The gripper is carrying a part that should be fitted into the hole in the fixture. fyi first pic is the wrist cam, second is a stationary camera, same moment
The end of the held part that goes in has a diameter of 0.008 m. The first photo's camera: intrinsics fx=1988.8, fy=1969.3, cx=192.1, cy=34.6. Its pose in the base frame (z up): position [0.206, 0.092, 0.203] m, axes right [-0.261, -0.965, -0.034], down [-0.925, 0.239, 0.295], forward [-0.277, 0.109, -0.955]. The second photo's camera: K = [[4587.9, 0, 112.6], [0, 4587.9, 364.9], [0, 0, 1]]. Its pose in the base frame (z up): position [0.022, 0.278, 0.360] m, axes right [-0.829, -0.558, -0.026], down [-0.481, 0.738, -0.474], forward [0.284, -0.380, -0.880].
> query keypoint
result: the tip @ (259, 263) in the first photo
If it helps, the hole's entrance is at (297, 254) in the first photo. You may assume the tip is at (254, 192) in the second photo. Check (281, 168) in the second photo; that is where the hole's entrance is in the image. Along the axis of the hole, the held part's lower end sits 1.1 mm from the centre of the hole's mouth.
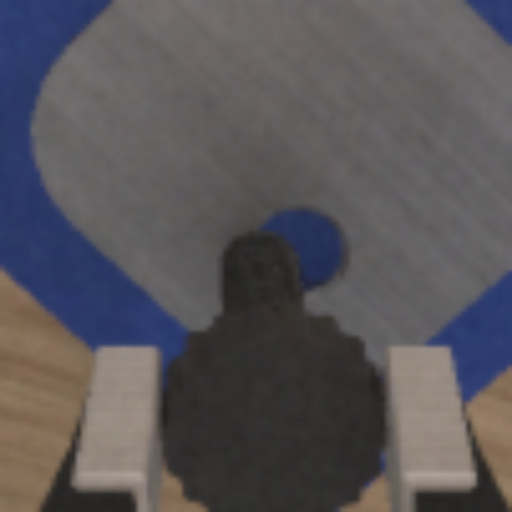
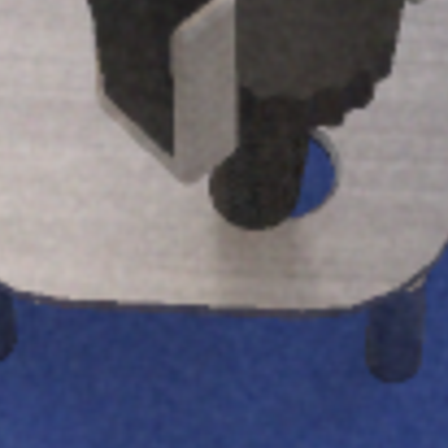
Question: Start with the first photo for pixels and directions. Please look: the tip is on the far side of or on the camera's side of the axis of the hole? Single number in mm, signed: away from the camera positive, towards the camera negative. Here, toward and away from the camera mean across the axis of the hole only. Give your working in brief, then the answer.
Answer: The first photo: tip at (259, 263), hole at (297, 254)
The second photo: tip at (254, 192), hole at (281, 168)
Let g be the gap along the axis, d the offset away from the first photo's camera, and s the offset to the right in the first photo
s ≈ -3.8 mm
In the first photo it looks 0.8 mm out along the axis: 0.4 g + 0.92 d + 0.02 s = 0.8
In the second photo it looks -2.0 mm out along the axis: 0.51 g - 0.62 d + 0.6 s = -2.0
Solving: g = 1.1 mm, d = 0.5 mm
Final answer: +0.5
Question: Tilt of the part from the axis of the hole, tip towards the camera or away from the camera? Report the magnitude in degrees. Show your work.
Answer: If it were straight, the part would be seen about 24° from end-on
It's seen about 27° from end-on
Its tail end leans 27 - 24 = 3° away from the camera, so its tip points towards the camera
Final answer: towards, 3 degrees
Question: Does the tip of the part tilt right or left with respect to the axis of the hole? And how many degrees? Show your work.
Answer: Tip at (259, 263)
30 mm back along its center line: (273, 426)
If it were straight, that would be at (258, 407)
The difference has a component of 14.5 px right
At about 11.93 px/mm, that's 14.5 / 11.93 = 1.2 mm
Its tail end leans asin(1.2 / 30) = 2° that way, so its tip points left
Final answer: left, 2 degrees
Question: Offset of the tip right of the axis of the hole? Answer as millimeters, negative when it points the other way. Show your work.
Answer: Tip at (259, 263), hole at (297, 254)
Gap along the axis ≈ 1.1 mm
Pushed straight in, it lands at (259, 259)
Its miss has a component of 38.2 px left
Scale that way ≈ 10.15 px/mm
Offset = 38.2 / 10.15 = 3.8 mm
Final answer: -3.8
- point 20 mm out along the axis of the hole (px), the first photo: (301, 343)
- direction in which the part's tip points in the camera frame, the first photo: [-0.01, -0.35, 0.94]
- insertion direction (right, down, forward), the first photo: [0.03, -0.30, 0.95]
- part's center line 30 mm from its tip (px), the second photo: (281, 6)
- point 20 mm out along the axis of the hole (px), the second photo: (283, 43)
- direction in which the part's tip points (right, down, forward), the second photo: [-0.04, 0.46, 0.89]
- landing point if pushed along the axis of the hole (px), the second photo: (254, 198)
